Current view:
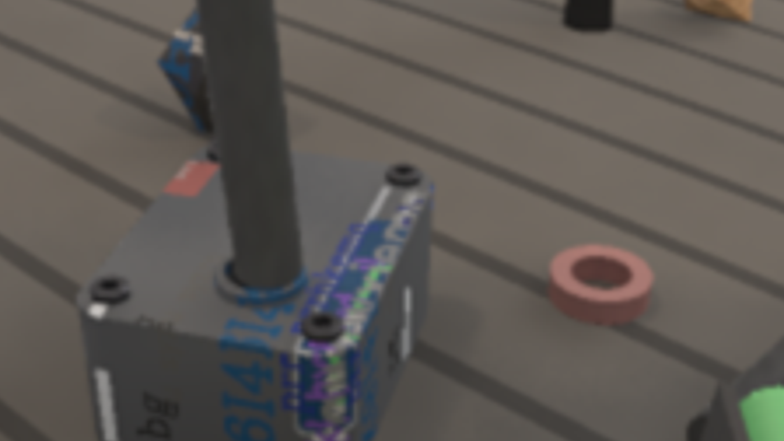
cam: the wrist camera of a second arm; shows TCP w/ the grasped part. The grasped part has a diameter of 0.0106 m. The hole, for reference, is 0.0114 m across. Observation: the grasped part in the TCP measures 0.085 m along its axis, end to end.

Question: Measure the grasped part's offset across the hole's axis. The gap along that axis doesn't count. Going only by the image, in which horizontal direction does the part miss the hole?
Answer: Rightward
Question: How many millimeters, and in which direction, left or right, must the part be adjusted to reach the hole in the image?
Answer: 1.5 mm, left
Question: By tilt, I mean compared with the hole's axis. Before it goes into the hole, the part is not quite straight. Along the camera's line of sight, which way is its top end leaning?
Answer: Toward the camera
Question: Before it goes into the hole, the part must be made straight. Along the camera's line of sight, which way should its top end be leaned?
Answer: Away from the camera
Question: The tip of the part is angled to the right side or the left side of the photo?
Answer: It is angled to the right side.
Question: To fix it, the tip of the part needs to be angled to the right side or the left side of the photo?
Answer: It needs to be angled to the left side.
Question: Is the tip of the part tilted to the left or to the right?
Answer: The tip is tilted to the right.
